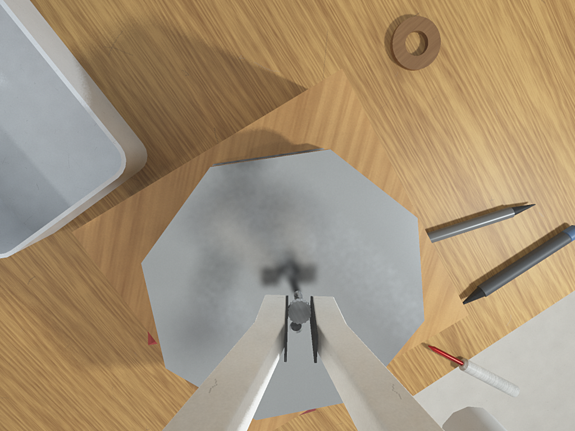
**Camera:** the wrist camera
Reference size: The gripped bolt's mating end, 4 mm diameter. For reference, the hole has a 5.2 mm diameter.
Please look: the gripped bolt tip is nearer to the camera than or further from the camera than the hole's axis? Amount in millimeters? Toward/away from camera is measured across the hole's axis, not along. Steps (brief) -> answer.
Tip at (298, 294), hole at (296, 326)
Gap along the axis ≈ 0.5 mm
Pushed straight in, it lands at (298, 294)
Its miss has a component of 30.8 px nearer to the camera
Scale that way ≈ 1.94 px/mm
Offset = 30.8 / 1.94 = 15.9 mm
Answer: 15.9 mm nearer

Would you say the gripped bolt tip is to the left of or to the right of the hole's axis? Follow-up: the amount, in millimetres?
5.1 mm right

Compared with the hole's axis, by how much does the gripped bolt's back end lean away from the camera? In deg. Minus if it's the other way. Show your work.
Tip at (298, 294)
20 mm back along its center line: (299, 307)
If it were straight, that would be at (304, 313)
The difference has a component of 7.4 px nearer to the camera
At about 2.2 px/mm, that's 7.4 / 2.2 = 3.4 mm
Its back end leans asin(3.4 / 20) = 10° that way, so its tip points further from the camera
Answer: -10
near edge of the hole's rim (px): (295, 322)
